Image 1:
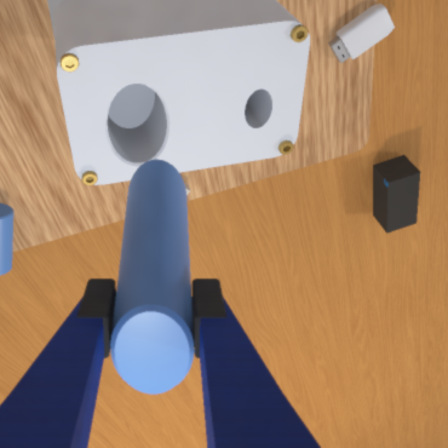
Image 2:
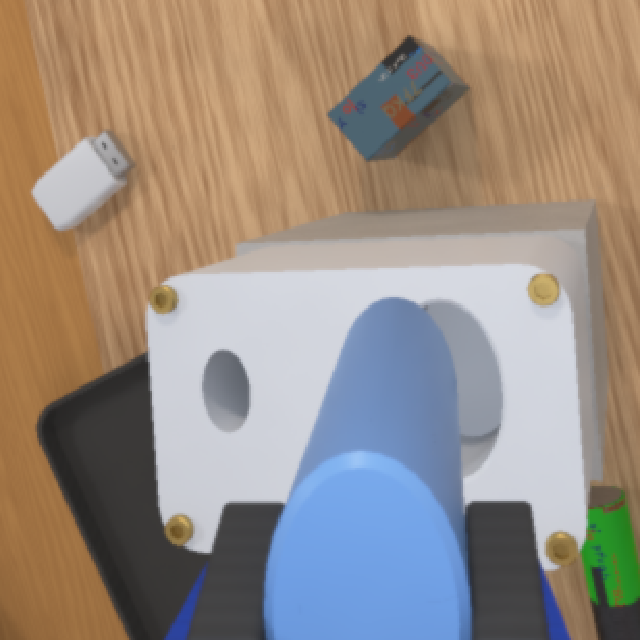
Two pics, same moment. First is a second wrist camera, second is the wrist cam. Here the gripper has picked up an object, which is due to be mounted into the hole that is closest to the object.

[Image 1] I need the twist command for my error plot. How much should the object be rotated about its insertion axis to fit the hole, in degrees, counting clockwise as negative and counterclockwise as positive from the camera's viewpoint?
2.8°
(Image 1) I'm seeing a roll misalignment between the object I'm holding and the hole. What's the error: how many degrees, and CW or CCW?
2.8° CW
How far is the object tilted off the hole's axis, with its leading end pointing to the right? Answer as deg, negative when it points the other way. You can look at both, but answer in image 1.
10.5
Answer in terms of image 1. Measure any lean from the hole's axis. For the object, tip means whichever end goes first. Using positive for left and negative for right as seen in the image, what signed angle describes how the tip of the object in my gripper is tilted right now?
-10.5°
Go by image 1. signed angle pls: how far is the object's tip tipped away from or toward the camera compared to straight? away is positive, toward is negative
+6.1°
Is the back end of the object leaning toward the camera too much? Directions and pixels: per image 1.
Yes
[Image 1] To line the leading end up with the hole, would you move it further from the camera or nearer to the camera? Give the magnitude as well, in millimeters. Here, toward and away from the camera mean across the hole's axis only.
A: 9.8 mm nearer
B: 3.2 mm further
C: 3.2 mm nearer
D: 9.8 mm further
A
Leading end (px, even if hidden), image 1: (157, 198)
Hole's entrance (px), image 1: (137, 126)
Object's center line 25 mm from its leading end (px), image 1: (155, 244)
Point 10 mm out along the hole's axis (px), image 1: (141, 140)
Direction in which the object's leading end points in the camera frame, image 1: [0.00, -0.54, 0.84]
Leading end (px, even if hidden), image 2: (396, 393)
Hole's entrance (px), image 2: (444, 392)
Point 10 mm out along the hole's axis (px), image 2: (435, 406)
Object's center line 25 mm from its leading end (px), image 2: (389, 451)
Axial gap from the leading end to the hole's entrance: 34.9 mm
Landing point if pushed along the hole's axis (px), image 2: (436, 348)
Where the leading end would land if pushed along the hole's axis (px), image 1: (142, 145)
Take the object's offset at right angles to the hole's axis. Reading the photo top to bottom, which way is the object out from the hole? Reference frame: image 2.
Toward the top
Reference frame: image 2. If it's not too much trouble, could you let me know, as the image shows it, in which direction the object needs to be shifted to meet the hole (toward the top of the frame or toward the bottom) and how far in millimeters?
Toward the bottom of the frame, 9.6 mm
